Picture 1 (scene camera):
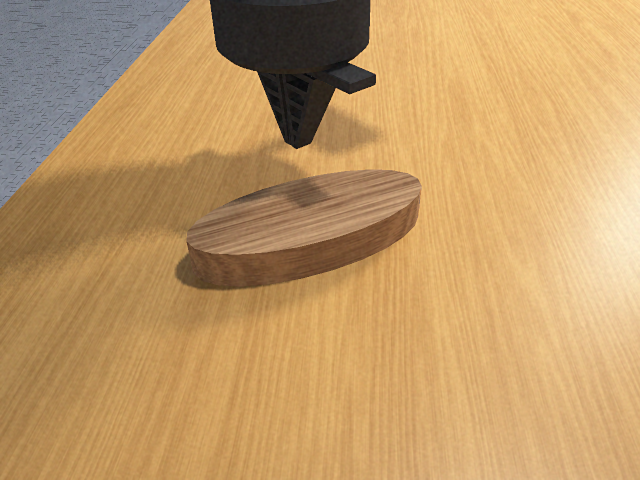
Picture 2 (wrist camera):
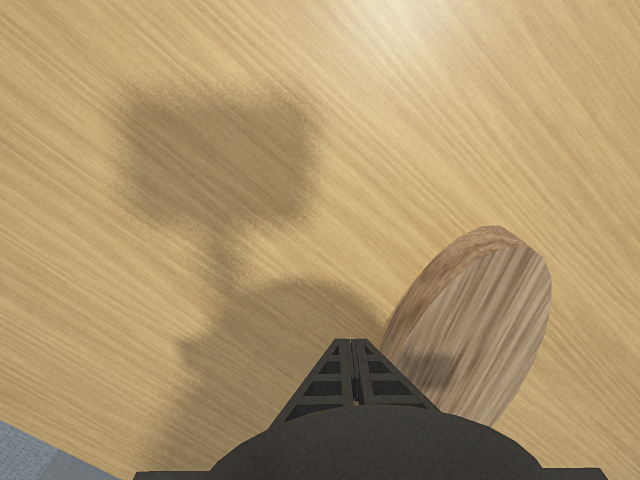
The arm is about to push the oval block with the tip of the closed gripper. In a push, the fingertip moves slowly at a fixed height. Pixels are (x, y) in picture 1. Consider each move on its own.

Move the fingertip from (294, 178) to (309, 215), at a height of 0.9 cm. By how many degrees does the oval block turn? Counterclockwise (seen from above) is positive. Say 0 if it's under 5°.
0

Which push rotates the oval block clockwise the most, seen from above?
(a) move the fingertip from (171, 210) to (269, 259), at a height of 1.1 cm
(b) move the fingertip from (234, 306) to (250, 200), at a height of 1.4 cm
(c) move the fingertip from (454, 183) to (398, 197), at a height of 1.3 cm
(b)
